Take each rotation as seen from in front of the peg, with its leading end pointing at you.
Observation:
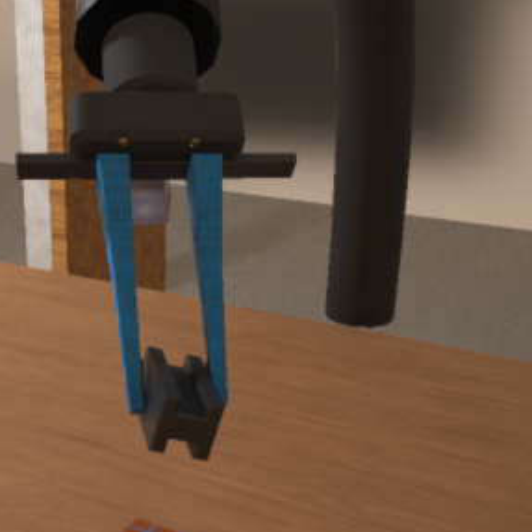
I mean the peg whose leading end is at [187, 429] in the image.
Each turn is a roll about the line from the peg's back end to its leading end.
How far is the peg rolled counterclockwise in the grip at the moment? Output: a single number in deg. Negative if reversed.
-15
